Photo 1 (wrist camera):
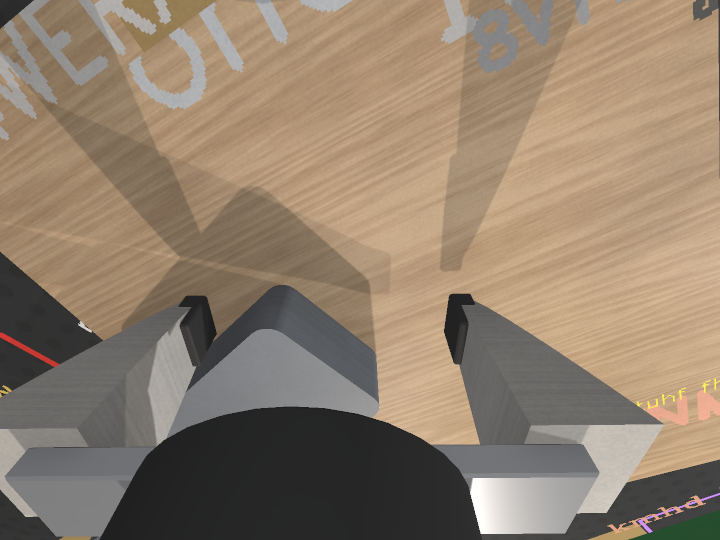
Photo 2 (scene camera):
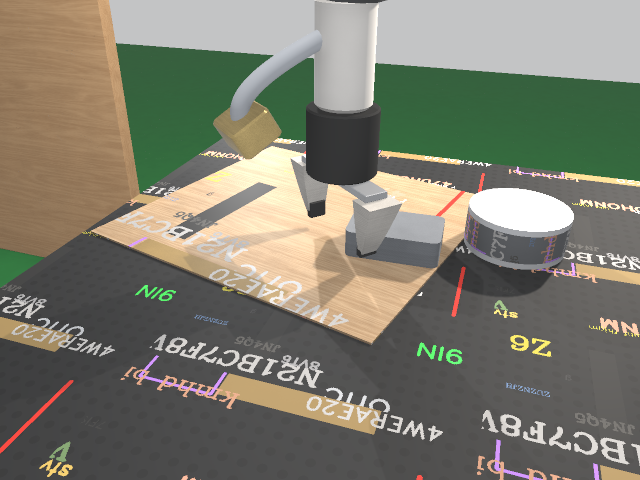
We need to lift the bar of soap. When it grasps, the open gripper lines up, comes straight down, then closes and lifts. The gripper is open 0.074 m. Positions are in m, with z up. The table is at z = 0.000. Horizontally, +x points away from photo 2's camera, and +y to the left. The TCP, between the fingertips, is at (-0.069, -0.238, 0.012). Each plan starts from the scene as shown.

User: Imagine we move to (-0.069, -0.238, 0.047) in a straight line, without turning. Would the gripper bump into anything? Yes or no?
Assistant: No

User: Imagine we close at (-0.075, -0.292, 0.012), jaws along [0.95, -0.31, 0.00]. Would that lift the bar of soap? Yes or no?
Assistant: Yes

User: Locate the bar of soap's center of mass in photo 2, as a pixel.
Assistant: (395, 235)

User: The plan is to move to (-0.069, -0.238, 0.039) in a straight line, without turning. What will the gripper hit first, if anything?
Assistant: Nothing

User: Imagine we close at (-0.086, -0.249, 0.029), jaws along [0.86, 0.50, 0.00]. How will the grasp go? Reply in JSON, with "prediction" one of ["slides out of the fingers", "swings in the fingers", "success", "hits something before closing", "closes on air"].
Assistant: {"prediction": "closes on air"}

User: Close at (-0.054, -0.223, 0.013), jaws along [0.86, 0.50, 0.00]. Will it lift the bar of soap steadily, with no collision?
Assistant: No.

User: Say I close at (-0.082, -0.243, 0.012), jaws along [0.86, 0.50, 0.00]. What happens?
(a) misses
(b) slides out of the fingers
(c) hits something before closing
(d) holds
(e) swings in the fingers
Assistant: b

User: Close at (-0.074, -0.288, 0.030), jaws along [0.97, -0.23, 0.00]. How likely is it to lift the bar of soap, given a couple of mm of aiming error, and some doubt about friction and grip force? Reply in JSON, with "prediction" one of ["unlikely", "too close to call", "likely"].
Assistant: {"prediction": "unlikely"}

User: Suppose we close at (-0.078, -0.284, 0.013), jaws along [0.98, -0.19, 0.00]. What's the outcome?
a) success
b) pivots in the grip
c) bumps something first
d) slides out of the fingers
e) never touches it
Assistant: a

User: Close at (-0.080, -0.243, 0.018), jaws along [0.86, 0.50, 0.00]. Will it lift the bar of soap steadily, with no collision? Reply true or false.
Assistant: false

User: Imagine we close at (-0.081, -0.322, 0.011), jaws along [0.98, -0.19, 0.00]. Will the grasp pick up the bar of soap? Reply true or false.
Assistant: true

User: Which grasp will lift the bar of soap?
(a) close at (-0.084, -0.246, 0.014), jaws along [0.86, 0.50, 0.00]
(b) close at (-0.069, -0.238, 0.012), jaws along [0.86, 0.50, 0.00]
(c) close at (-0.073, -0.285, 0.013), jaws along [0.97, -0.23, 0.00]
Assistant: (c)

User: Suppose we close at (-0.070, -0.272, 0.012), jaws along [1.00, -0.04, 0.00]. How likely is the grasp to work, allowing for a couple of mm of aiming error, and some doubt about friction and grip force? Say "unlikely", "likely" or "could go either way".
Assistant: likely

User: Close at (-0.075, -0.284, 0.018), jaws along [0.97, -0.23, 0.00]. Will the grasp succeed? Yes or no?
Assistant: Yes
